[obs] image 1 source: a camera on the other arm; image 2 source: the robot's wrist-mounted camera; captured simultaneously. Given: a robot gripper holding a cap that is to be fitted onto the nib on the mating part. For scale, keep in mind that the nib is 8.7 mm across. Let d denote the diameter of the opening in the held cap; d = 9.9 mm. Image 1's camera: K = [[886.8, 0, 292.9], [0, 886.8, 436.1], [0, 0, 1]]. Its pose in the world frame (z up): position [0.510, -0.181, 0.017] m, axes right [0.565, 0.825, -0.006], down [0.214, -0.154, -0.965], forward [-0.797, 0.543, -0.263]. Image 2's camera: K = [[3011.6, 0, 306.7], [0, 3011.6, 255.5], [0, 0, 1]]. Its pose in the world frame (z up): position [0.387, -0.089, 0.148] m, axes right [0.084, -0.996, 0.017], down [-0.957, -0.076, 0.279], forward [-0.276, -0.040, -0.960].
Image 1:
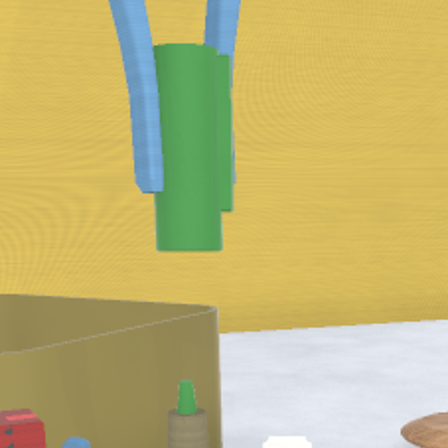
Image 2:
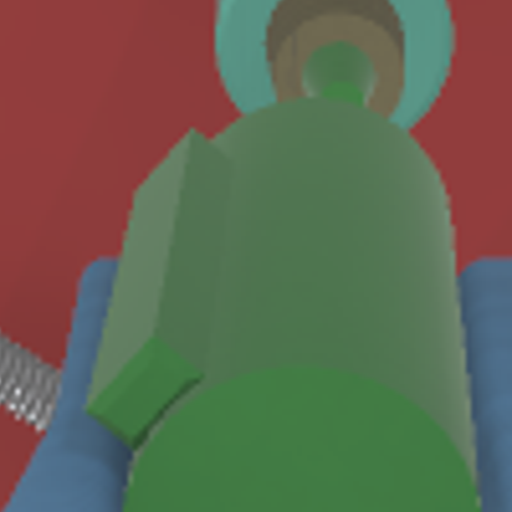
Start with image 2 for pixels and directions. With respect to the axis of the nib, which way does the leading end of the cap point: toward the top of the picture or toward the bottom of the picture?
up
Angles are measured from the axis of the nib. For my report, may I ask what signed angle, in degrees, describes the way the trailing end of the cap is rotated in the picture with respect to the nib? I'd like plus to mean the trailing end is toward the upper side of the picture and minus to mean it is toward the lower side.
-2°
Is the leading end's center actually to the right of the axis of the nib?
no
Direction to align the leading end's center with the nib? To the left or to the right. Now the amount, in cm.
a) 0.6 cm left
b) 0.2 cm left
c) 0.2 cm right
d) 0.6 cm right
c
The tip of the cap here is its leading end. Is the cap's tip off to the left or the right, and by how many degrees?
The right, 2°
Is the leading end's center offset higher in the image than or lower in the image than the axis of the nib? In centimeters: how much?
0.0 cm
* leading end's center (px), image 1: [189, 251]
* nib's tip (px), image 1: [185, 380]
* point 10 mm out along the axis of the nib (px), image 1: [184, 332]
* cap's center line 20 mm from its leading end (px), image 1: [186, 147]
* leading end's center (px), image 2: [314, 228]
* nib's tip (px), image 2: [341, 103]
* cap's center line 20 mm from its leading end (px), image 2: [308, 370]
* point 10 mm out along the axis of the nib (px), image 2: [347, 145]
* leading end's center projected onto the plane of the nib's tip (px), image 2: [305, 104]
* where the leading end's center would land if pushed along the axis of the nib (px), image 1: [194, 379]
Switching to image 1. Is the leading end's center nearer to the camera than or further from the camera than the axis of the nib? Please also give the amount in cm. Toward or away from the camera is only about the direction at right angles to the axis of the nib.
further, 0.1 cm
